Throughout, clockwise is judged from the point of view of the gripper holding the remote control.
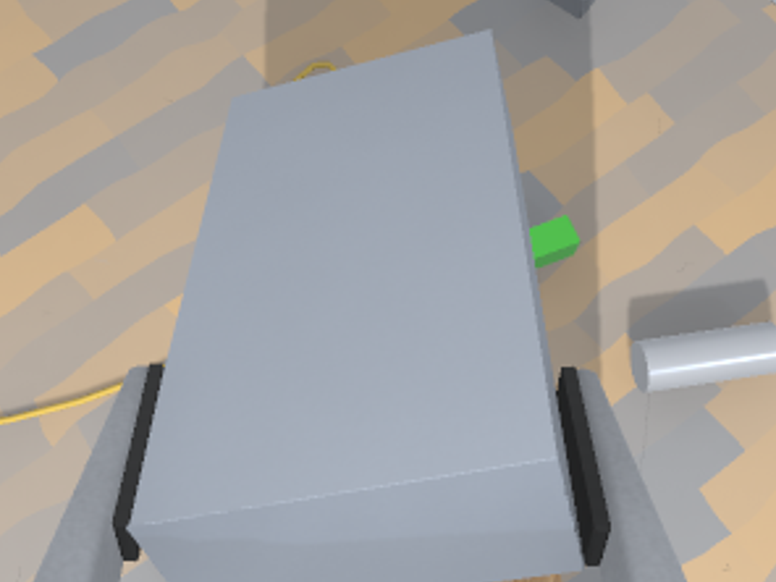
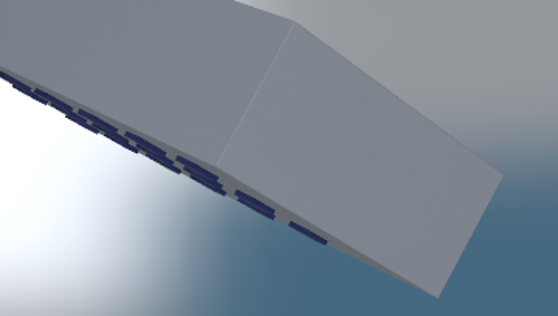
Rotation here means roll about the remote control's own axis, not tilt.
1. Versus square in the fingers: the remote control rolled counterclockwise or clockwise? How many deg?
Counterclockwise, 17°
